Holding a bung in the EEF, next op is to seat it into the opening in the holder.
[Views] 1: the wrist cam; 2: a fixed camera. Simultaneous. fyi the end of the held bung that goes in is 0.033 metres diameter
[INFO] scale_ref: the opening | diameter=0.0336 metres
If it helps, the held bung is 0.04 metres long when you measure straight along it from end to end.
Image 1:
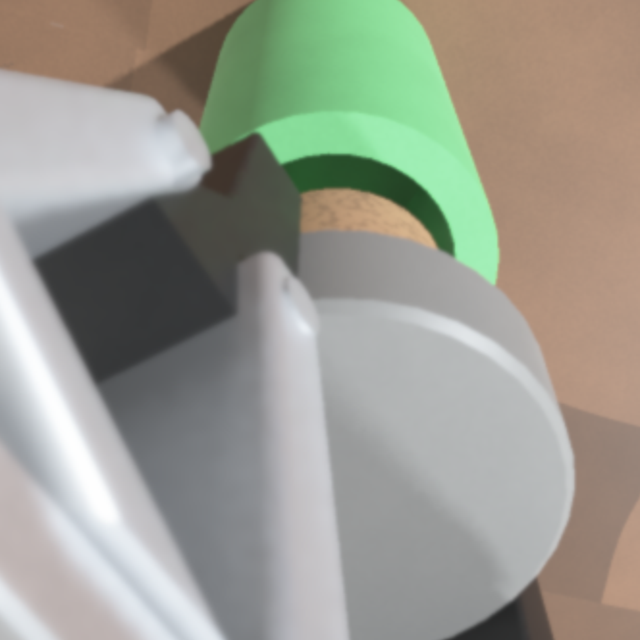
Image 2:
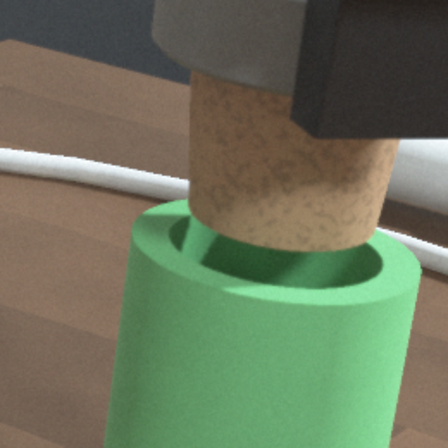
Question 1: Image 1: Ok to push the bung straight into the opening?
Yes. It's lined up and straight, so guide it straight in.
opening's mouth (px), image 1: (333, 265)
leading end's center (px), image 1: (335, 286)
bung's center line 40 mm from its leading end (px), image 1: (338, 503)
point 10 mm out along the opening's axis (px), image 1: (335, 303)
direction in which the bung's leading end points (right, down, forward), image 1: [0.00, -0.45, 0.89]
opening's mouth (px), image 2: (276, 247)
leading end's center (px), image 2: (281, 215)
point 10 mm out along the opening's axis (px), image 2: (285, 186)
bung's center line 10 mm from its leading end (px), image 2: (290, 153)
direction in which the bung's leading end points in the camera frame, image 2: [-0.11, 0.93, 0.36]
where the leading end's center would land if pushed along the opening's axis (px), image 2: (276, 247)
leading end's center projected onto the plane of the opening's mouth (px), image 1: (334, 267)
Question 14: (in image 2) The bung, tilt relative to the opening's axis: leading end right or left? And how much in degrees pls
right, 1 degree
